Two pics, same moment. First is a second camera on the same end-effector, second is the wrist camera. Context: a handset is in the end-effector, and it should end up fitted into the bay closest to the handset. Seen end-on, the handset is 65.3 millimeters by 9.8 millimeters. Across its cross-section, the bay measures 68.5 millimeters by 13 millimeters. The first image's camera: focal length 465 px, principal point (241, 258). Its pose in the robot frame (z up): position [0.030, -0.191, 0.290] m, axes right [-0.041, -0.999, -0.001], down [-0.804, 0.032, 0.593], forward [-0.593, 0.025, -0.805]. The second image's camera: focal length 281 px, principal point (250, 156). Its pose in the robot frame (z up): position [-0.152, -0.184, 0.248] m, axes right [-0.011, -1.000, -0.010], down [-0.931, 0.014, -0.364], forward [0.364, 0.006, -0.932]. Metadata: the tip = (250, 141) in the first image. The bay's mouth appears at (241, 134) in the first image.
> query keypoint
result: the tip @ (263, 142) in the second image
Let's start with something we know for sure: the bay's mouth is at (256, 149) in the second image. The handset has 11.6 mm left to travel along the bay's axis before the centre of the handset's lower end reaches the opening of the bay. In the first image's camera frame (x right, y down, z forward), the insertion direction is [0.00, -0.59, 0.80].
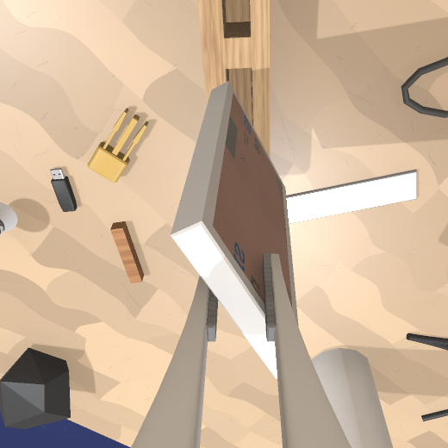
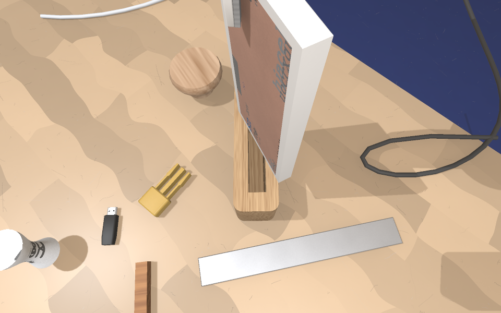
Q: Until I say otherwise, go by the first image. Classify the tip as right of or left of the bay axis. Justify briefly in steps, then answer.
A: Tip at (250, 141), bay at (241, 134)
Gap along the axis ≈ 11.6 mm
Pushed straight in, it lands at (250, 133)
Its miss has a component of 8.9 px right
Scale that way ≈ 1.83 px/mm
Offset = 8.9 / 1.83 = 4.9 mm
Final answer: Right
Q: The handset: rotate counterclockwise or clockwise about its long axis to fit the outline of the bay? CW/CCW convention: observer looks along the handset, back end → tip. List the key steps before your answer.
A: Across its tip, its midline runs from (243, 145) to (258, 137)
Matched to the bay, that would run from (242, 141) to (258, 141)
So it's rolled about 26° counterclockwise
Final answer: Clockwise
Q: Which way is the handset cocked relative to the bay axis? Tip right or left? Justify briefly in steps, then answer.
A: Tip at (250, 141)
50 mm back along its center line: (248, 185)
If it were straight, that would be at (252, 185)
The difference has a component of 3.7 px left
At about 2.28 px/mm, that's 3.7 / 2.28 = 1.6 mm
Its back end leans asin(1.6 / 50) = 2° that way, so its tip points right
Final answer: Right
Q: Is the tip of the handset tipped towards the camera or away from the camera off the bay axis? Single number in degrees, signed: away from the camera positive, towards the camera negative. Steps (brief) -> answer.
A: If it were straight, the handset would be seen about 22° from end-on
It's seen about 22° from end-on
Its back end leans 22 - 22 = 0°
Final answer: 0
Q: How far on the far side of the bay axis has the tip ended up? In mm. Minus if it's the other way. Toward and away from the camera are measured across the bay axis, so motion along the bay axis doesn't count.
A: -0.4
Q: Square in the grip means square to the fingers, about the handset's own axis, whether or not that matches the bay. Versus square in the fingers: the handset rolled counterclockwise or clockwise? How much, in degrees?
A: Counterclockwise, 28°
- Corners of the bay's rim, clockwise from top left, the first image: (225, 69), (251, 68), (254, 189), (232, 190)
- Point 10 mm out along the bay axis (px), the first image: (241, 141)
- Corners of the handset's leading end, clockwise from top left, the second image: (239, 111), (249, 107), (289, 176), (278, 181)
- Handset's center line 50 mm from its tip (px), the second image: (263, 106)
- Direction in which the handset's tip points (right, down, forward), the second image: [0.04, 0.37, 0.93]
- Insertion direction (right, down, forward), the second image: [0.01, 0.36, 0.93]
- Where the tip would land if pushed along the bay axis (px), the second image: (262, 148)
